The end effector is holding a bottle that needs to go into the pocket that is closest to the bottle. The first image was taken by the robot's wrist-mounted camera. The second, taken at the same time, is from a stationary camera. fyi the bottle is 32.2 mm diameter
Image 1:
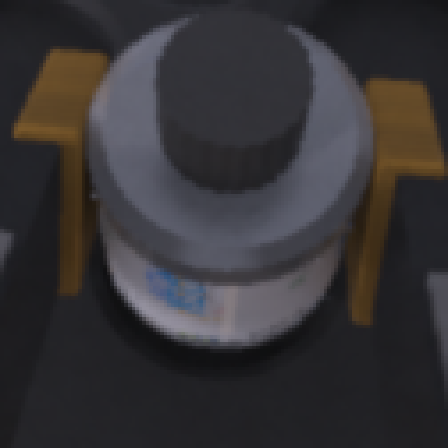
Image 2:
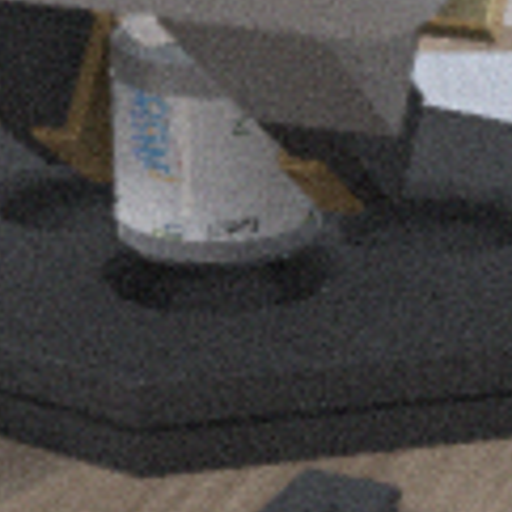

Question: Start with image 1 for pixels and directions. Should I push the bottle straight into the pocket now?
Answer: Yes. It's lined up and straight, so guide it straight in.
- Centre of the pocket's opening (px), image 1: (219, 251)
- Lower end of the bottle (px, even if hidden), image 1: (222, 239)
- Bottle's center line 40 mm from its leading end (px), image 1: (232, 110)
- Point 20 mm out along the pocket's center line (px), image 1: (224, 198)
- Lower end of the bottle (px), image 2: (221, 236)
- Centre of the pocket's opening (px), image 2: (221, 269)
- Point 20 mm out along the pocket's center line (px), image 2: (219, 154)
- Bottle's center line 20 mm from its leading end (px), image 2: (218, 119)
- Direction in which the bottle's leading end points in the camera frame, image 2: [-0.06, 0.94, 0.32]
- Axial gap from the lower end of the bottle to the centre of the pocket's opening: 6.1 mm
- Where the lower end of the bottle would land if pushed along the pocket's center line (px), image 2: (221, 270)
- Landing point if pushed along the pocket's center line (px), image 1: (220, 254)
